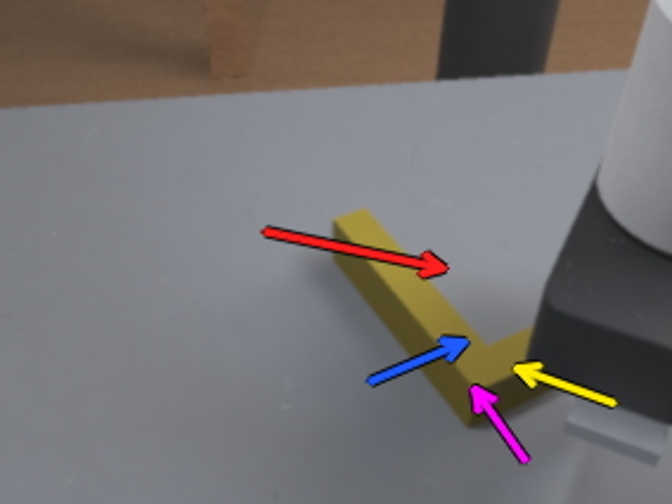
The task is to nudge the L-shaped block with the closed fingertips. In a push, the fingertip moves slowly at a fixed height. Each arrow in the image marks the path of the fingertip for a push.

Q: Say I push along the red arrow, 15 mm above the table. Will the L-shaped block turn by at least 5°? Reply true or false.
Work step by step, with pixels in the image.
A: The push goes from (266, 231) to (442, 268).
In the image, it goes mostly right.
The center of mass is at (434, 322). Projected to the push's height, it's at (436, 314).
The push's line passes above the center of mass.
Pushing right, above the center of mass, turns it clockwise.
Answer: true
